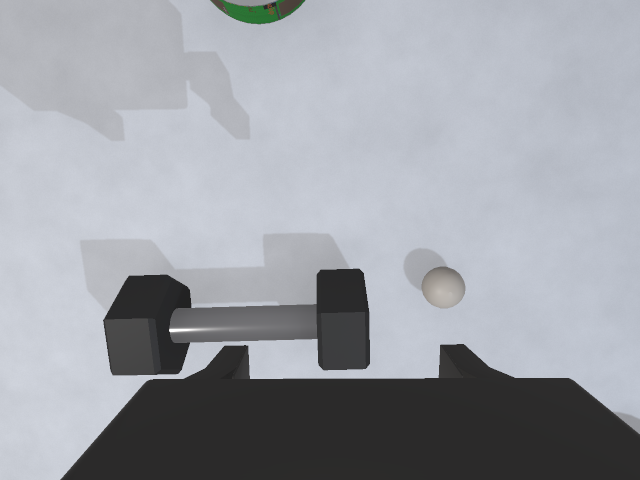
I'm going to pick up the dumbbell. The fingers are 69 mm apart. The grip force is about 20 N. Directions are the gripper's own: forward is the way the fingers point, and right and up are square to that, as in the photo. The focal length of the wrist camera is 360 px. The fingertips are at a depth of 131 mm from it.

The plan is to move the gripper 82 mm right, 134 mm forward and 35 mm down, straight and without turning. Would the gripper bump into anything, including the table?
Yes.

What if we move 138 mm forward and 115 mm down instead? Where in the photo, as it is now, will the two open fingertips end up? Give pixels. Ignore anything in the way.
(291, 409) and (377, 408)

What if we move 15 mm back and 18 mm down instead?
(242, 437) and (450, 436)
